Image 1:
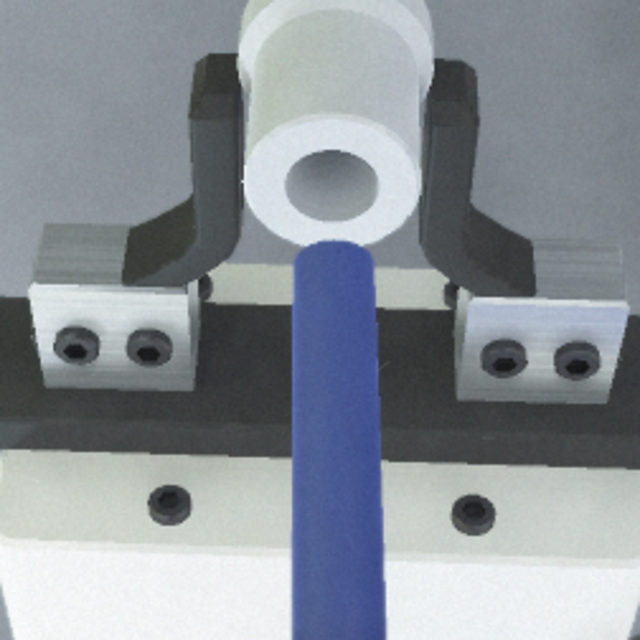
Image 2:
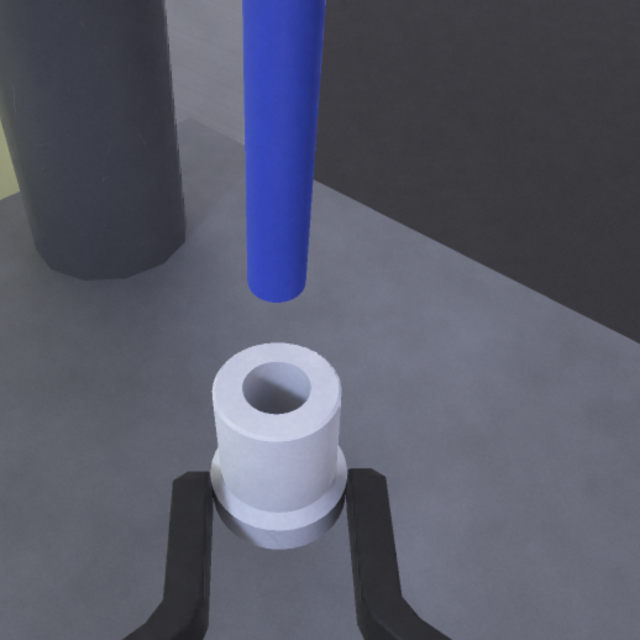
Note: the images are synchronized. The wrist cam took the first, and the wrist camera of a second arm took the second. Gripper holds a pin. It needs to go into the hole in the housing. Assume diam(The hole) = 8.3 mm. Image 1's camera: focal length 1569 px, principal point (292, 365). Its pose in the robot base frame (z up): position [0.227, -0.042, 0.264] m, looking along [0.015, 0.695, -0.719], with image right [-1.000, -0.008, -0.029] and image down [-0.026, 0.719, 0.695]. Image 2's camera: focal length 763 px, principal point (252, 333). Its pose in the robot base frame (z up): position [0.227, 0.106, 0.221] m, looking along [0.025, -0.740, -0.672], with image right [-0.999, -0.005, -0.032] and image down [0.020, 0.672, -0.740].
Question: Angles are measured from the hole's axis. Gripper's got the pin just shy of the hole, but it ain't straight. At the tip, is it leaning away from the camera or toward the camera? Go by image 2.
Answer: Away
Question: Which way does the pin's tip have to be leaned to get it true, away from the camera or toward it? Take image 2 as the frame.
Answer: Toward
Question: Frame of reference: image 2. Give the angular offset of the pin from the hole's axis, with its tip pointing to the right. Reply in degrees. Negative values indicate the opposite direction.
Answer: -1.8
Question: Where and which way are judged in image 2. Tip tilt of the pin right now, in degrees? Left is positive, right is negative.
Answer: +1.8°
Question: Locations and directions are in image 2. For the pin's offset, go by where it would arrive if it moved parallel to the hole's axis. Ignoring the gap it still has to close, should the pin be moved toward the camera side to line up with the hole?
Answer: Yes
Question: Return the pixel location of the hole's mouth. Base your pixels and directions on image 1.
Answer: (332, 186)
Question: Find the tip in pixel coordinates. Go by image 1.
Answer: (333, 266)
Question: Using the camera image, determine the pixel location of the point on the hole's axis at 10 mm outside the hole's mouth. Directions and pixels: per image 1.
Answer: (329, 265)
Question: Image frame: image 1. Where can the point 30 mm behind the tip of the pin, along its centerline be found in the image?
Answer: (338, 602)
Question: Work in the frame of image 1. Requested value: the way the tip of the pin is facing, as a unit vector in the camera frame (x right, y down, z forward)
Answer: [0.00, -0.81, 0.59]
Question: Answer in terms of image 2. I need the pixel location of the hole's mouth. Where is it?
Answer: (276, 387)
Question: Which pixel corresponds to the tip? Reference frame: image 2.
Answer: (276, 280)
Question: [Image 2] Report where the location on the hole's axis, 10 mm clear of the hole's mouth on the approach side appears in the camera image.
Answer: (275, 328)
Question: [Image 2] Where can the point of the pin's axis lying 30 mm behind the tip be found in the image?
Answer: (283, 29)
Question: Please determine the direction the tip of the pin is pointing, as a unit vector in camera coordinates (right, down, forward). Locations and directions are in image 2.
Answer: [0.01, 0.62, 0.79]
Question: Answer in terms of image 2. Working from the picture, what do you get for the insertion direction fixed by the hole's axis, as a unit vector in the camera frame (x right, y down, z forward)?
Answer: [0.04, 0.70, 0.71]
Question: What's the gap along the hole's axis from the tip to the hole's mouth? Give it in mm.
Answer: 13.9 mm
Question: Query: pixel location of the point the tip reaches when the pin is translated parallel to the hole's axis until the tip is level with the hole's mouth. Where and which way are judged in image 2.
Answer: (278, 364)
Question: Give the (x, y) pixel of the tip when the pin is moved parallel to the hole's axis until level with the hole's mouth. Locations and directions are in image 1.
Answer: (336, 154)
